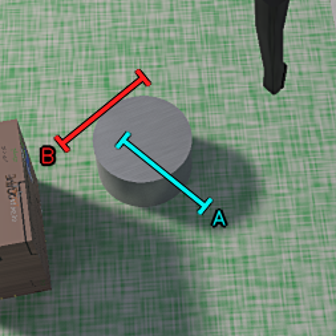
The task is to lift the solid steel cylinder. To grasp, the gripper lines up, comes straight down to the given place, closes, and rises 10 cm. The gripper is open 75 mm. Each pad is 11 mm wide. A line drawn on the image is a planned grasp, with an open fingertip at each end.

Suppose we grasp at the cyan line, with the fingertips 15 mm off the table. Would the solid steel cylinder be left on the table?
Yes.
